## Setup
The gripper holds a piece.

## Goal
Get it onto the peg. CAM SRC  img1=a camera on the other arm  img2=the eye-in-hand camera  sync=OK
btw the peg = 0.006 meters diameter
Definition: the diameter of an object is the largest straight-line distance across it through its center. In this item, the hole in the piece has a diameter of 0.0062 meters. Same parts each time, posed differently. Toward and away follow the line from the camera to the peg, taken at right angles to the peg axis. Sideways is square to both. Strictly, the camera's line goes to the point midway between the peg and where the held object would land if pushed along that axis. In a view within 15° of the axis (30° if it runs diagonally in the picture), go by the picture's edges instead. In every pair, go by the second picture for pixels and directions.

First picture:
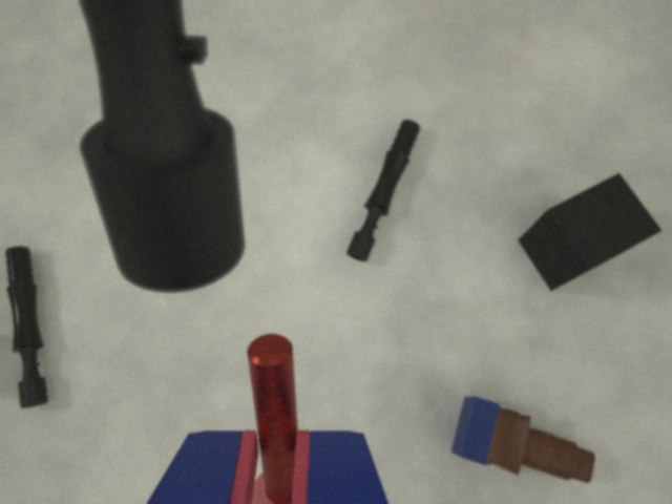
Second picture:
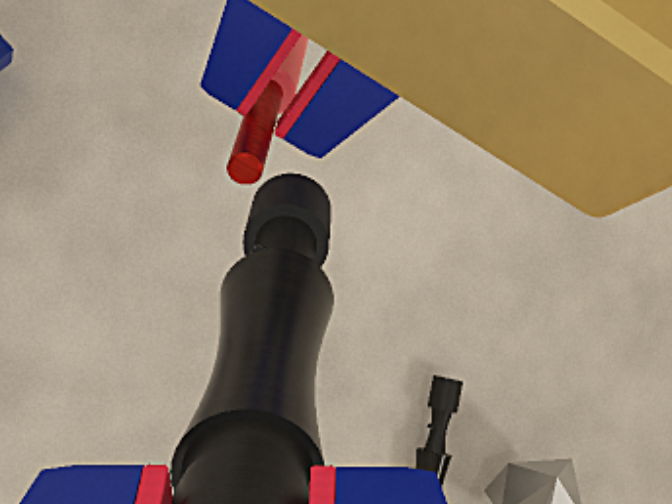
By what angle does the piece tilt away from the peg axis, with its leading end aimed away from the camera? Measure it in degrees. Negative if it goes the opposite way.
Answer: 8.0

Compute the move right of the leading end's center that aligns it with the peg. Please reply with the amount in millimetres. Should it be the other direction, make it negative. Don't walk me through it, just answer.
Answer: -8.4

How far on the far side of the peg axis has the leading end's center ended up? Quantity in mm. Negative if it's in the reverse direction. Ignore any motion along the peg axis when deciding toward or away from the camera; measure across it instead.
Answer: -8.1
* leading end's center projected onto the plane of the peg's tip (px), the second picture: [304, 140]

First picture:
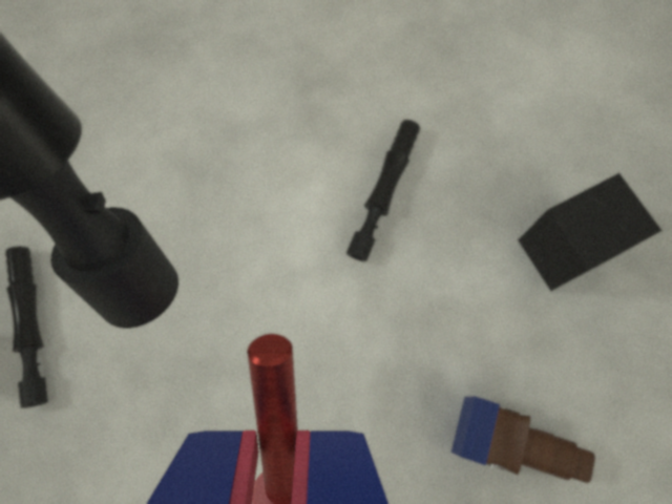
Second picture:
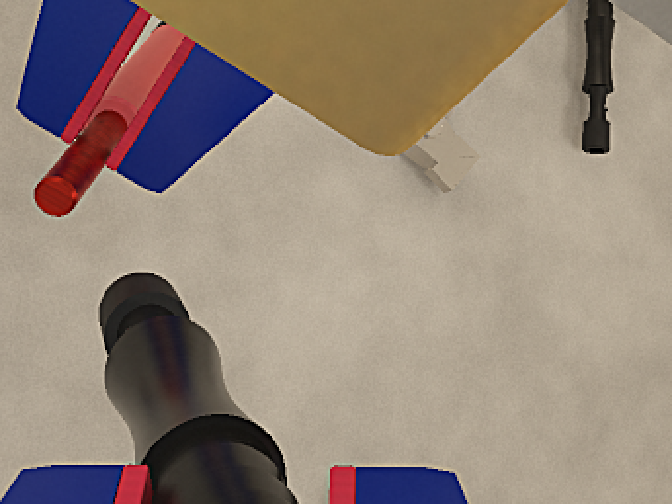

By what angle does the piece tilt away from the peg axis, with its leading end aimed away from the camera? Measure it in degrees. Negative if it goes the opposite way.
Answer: 20.7

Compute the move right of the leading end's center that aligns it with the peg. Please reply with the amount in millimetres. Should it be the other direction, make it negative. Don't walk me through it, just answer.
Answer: -17.9

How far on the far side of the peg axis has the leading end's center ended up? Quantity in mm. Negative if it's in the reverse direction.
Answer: 7.3
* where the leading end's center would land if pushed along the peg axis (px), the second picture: [145, 298]

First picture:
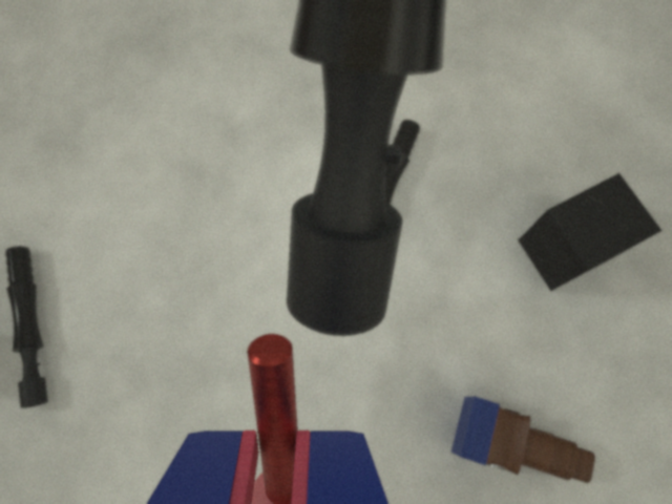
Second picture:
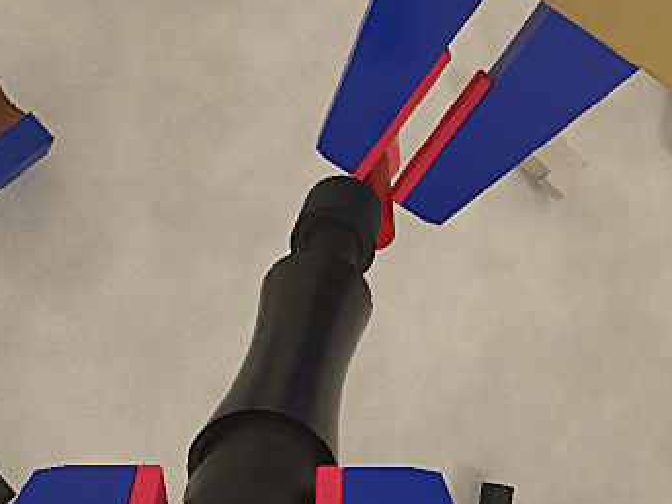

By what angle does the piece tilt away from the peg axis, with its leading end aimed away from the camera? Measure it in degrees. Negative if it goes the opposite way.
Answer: 0.9

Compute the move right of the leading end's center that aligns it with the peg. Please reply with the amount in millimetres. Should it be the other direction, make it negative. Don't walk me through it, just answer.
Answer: 4.7

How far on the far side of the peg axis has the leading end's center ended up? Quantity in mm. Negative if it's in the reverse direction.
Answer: -8.5
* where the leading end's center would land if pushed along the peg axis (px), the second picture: [344, 183]
